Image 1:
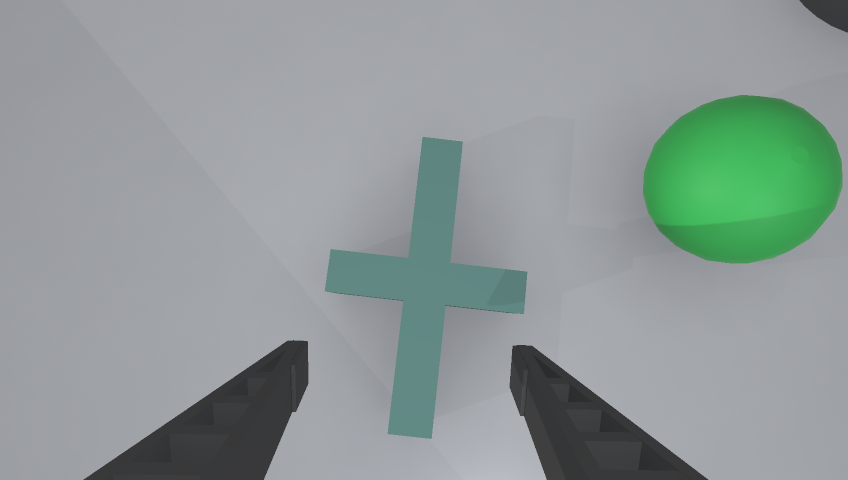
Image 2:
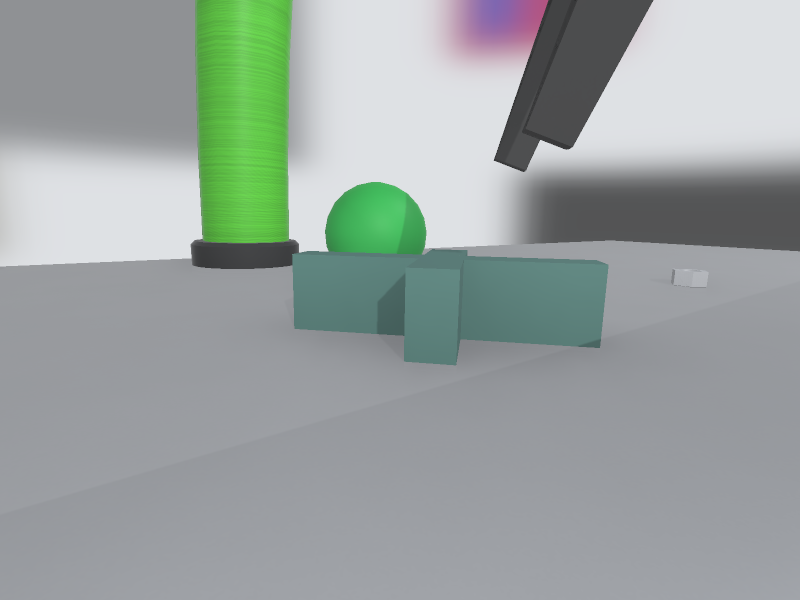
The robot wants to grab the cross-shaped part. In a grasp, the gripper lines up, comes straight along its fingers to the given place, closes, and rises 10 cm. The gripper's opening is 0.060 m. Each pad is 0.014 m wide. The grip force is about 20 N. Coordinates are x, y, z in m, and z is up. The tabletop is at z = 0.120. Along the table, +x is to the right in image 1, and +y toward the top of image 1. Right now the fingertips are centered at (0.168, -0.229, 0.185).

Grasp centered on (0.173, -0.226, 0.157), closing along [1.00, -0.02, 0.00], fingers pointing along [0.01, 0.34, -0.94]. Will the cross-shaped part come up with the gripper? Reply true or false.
false
